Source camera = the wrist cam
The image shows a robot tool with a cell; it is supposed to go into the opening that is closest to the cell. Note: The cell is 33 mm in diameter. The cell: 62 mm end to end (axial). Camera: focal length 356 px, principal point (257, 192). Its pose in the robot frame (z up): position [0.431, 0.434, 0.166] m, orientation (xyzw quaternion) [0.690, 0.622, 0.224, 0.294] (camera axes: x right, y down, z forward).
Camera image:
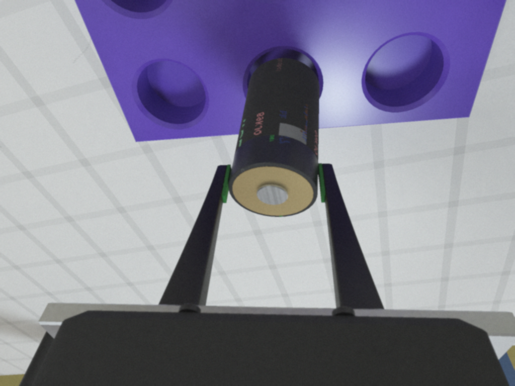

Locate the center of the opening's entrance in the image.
(282, 86)

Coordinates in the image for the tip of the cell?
(283, 89)

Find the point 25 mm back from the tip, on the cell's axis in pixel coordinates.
(279, 125)

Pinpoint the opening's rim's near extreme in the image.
(283, 50)

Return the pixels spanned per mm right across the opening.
2.1

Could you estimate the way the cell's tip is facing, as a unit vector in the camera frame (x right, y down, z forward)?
[0.11, -0.80, 0.59]

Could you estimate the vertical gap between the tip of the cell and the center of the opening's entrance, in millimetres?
3.0

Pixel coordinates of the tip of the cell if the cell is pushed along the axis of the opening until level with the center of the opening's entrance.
(283, 86)

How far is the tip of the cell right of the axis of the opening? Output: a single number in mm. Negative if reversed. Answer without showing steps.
0.6

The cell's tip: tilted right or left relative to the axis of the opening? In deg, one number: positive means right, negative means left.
4

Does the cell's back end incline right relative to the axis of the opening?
no

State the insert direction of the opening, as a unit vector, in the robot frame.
[0.00, 0.00, -1.00]

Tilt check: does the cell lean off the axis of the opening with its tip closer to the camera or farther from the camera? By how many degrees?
10° closer

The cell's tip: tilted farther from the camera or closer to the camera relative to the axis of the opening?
closer

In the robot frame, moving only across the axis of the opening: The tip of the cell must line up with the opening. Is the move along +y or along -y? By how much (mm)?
0.6 mm -y

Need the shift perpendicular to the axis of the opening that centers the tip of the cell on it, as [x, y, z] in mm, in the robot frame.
[0.1, -0.6, 0.0]

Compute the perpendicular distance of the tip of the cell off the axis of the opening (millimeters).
0.6
